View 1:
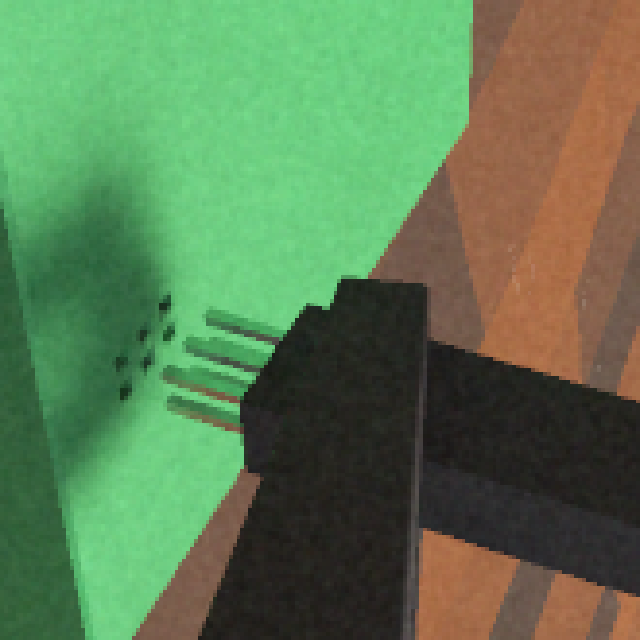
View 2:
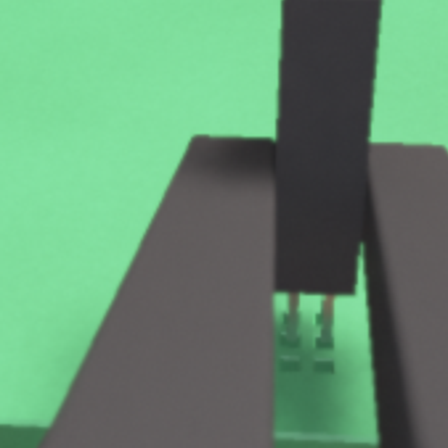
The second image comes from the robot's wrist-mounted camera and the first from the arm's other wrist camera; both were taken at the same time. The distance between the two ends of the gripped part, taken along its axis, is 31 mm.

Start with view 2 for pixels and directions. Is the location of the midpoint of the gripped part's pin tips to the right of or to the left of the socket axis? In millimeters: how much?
0.0 mm
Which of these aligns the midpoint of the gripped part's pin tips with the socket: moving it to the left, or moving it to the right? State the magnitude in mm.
0.0 mm
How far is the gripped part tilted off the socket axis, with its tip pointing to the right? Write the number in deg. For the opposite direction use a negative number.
0
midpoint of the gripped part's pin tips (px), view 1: (188, 358)
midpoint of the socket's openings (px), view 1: (147, 346)
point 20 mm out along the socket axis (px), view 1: (451, 441)
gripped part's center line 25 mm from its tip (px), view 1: (576, 478)
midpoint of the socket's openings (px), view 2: (307, 340)
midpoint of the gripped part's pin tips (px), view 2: (308, 314)
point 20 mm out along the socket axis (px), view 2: (321, 133)
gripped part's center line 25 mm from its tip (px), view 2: (326, 40)
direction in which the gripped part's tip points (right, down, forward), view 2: [0.01, 0.80, 0.60]
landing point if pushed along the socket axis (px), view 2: (307, 340)
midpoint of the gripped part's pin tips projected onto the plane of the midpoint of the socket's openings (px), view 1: (147, 345)
